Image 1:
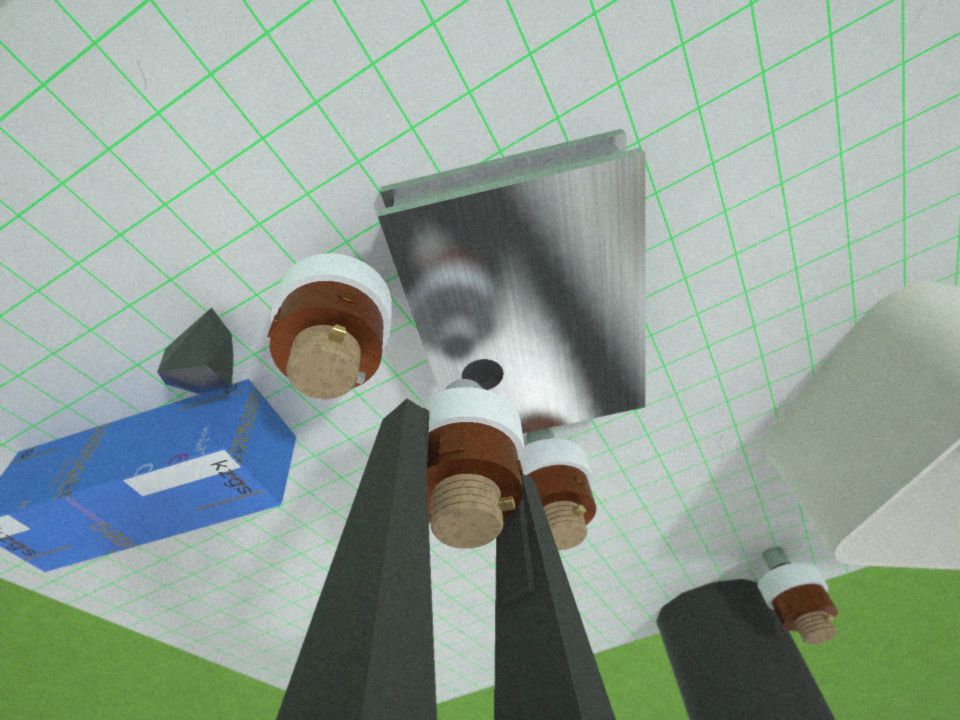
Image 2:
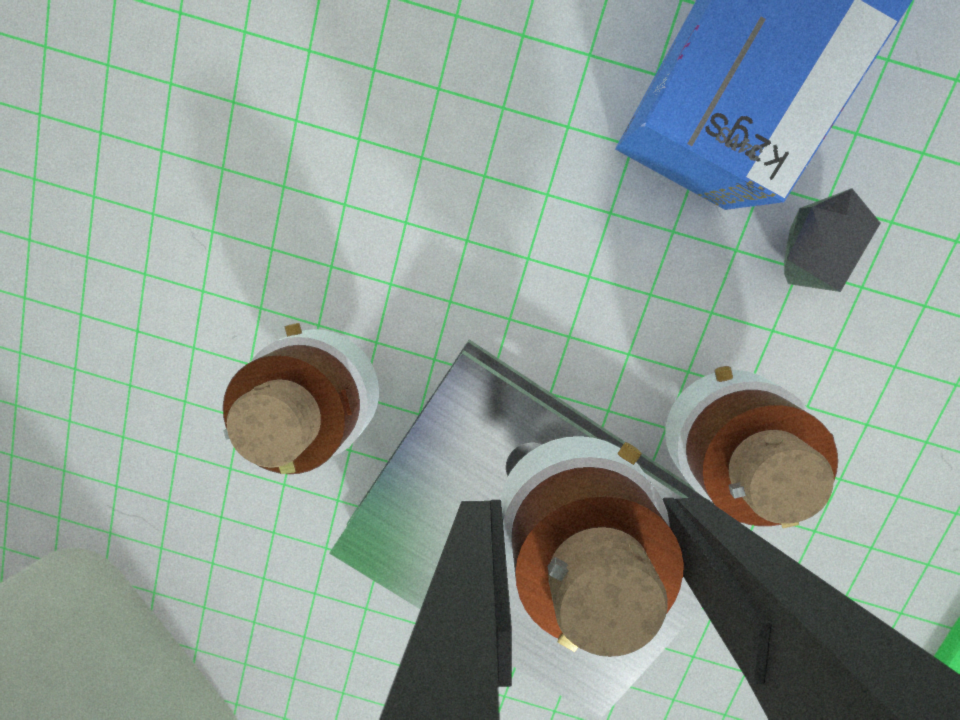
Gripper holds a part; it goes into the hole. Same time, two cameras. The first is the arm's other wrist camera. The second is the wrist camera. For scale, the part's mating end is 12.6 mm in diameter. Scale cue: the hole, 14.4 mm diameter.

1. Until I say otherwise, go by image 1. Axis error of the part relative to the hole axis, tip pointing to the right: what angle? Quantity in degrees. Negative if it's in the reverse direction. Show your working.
Tip at [463, 393]
30 mm back along its center line: [465, 466]
If it were straight, that would be at [472, 469]
The difference has a component of 6.1 px to the left
At about 3.69 px/mm, that's 6.1 / 3.69 = 1.7 mm
Its tail end leans asin(1.7 / 30) = 3° that way, so its tip points to the right
=> 3
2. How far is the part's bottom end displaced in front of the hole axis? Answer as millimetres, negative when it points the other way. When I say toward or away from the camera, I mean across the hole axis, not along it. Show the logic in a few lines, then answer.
Image 1: tip at [463, 393], hole at [482, 375]
Image 2: tip at [563, 477], hole at [532, 467]
Let g be the gap along the axis, d the offset away from image 1's camera, and s the offset to the right in image 1
s ≈ -6.9 mm
In image 1 it looks 4.7 mm out along the axis: 0.67 g + 0.75 d + 0.02 s = 4.7
In image 2 it looks 2.7 mm out along the axis: 0.41 g - 0.64 d + 0.65 s = 2.7
Solving: g = 11.5 mm, d = -3.8 mm
=> 3.8
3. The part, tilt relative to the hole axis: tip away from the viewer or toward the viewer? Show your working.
If it were straight, the part would be seen about 43° from end-on
It's seen about 41° from end-on
Its tail end leans 43 - 41 = 2° toward the viewer, so its tip points away from the viewer
=> away
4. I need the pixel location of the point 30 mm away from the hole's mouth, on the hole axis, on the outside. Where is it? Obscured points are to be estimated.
[493, 442]
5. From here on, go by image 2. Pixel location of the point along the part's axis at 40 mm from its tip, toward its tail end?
[599, 574]
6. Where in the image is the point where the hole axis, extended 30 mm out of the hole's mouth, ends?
[536, 526]
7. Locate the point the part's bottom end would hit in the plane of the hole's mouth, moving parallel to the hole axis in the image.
[560, 458]
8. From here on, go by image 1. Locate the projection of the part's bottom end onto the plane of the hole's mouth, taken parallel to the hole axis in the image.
[461, 369]
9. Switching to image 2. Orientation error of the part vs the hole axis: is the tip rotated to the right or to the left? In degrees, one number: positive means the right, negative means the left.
-4
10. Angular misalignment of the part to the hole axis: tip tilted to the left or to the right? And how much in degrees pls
left, 4°
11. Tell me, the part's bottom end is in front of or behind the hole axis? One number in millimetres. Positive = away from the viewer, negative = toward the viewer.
-1.8
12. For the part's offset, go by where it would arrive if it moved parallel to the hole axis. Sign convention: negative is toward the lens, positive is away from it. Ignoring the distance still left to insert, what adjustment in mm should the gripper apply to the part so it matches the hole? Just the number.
1.8
